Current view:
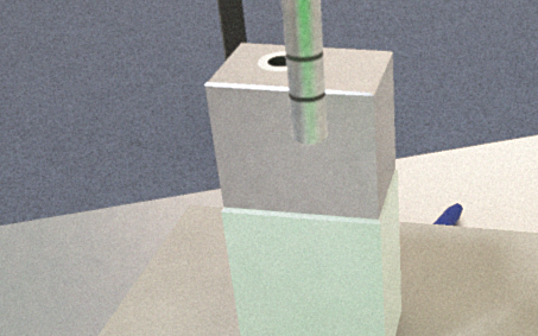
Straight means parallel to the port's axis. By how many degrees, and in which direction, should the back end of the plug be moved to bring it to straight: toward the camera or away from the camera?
3°, toward the camera
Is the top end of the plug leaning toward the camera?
No
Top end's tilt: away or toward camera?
away
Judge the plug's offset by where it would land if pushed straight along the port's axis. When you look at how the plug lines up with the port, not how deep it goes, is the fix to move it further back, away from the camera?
Yes
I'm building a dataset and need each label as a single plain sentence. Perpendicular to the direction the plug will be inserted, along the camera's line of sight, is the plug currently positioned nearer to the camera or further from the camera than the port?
It is positioned nearer to the camera.
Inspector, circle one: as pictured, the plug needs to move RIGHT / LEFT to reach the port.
Left
